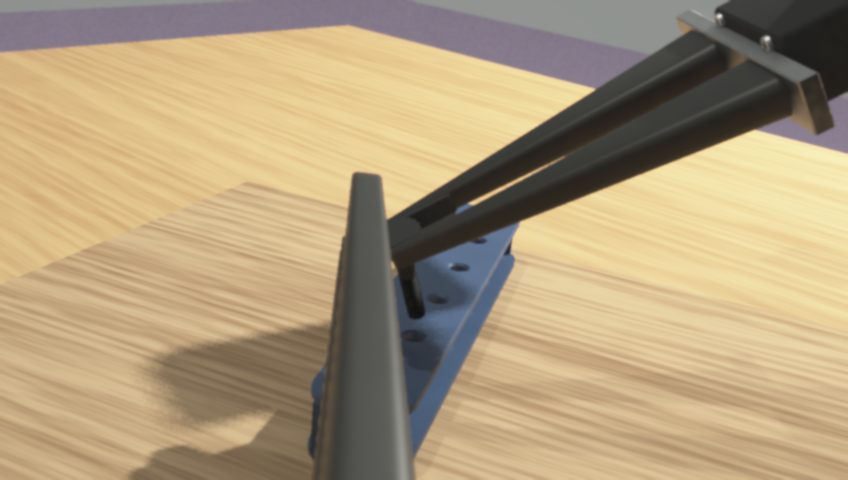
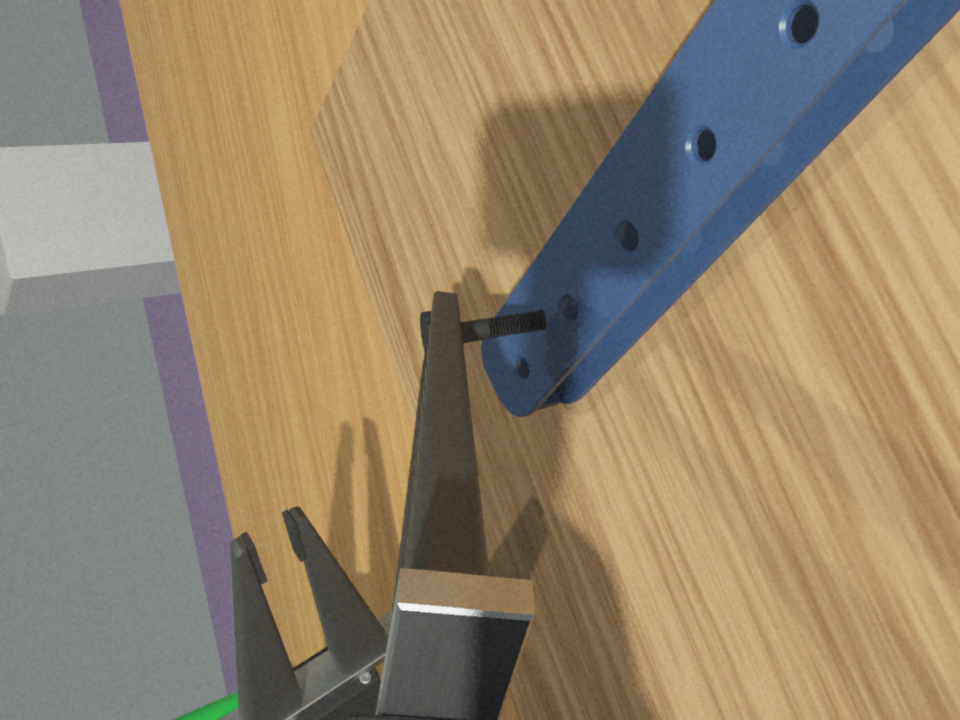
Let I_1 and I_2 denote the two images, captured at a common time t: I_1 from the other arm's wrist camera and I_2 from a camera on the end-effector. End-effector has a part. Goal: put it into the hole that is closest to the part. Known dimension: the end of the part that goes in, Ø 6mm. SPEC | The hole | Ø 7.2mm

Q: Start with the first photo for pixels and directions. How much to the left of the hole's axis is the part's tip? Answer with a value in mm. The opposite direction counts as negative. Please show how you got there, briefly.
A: Leading end at [417, 314], hole at [413, 335]
Gap along the axis ≈ 8.5 mm
Pushed straight in, it lands at [414, 337]
Its miss has a component of 1.6 px to the right
Scale that way ≈ 3.04 px/mm
Offset = 1.6 / 3.04 = 0.5 mm
Answer: -0.5
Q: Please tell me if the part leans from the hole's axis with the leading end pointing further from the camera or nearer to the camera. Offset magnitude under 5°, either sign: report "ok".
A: further
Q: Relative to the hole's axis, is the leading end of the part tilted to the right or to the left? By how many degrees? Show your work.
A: Leading end at [417, 314]
30 mm back along its center line: [399, 239]
If it were straight, that would be at [425, 228]
The difference has a component of 24.6 px to the left
At about 3.21 px/mm, that's 24.6 / 3.21 = 7.7 mm
Its tail end leans asin(7.7 / 30) = 15° that way, so its leading end points to the right
Answer: right, 15°
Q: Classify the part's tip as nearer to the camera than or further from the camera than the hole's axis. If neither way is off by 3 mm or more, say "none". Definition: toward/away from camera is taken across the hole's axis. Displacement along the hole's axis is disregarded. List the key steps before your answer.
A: The first photo: leading end at [417, 314], hole at [413, 335]
The second photo: leading end at [543, 319], hole at [567, 310]
Let g be the gap along the axis, d the offset away from the first photo's camera, and s the offset to the right in the first photo
s ≈ 0.5 mm
In the first photo it looks 7.0 mm out along the axis: 0.89 g + 0.45 d = 7.0
In the second photo it looks 7.1 mm out along the axis: 0.78 g - 0.47 d - 0.41 s = 7.1
Solving: g = 8.5 mm, d = -1.4 mm
Answer: none
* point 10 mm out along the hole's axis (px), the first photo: [416, 308]
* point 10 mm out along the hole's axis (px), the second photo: [540, 315]
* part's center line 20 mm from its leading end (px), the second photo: [474, 330]
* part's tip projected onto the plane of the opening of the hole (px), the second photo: [567, 314]
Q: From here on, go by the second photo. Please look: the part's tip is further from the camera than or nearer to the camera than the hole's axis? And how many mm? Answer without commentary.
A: further, 0.7 mm
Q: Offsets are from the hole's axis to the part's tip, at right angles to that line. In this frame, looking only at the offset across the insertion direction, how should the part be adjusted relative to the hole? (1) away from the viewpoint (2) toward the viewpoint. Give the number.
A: 2
